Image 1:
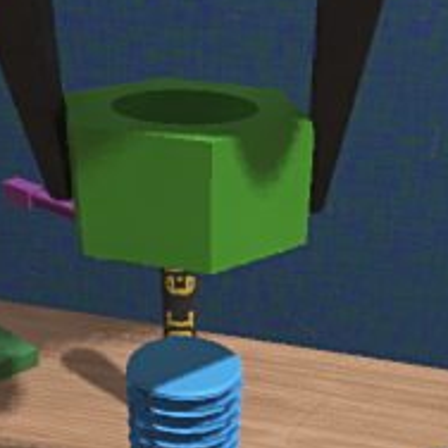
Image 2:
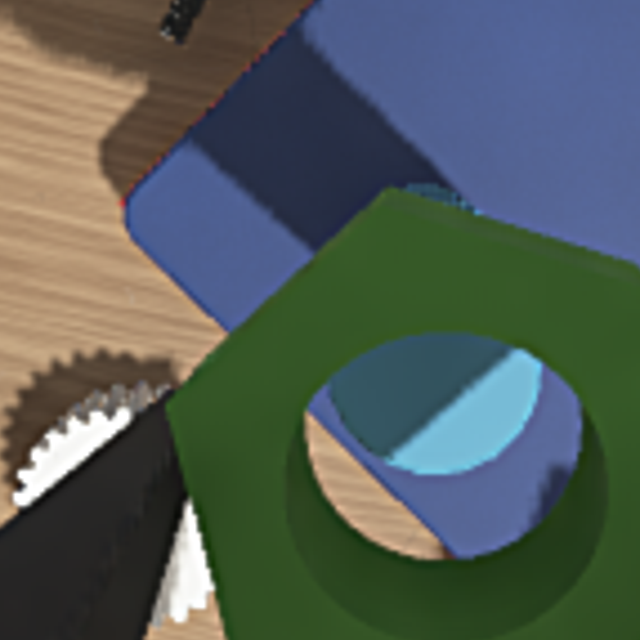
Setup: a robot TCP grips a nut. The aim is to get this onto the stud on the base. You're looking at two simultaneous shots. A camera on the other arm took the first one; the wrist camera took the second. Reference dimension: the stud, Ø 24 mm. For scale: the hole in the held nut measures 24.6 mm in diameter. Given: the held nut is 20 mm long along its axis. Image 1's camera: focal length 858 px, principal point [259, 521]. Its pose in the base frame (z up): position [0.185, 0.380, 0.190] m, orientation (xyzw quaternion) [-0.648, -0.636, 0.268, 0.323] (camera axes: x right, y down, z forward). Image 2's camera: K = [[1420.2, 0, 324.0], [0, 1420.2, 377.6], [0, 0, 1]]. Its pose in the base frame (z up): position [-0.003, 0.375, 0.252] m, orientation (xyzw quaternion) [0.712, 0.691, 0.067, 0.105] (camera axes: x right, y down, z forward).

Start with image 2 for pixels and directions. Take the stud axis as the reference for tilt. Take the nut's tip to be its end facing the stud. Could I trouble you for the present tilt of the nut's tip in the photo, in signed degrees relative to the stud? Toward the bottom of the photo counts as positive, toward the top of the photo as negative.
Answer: +2°
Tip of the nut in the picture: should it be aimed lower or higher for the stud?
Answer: higher
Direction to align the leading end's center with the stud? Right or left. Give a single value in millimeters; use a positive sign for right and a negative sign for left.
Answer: -0.1
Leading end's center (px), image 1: [186, 228]
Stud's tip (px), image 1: [184, 362]
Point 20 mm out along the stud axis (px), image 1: [185, 267]
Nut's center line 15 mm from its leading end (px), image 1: [185, 140]
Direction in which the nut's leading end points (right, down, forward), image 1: [-0.04, 0.79, 0.62]
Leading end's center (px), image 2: [442, 428]
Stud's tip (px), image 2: [434, 373]
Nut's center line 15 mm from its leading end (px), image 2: [444, 473]
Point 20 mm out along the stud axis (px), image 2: [439, 424]
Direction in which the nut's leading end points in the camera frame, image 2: [0.07, -0.20, 0.98]
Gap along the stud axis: 26.7 mm
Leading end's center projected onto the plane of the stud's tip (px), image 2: [435, 360]
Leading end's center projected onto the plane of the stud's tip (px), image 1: [185, 358]
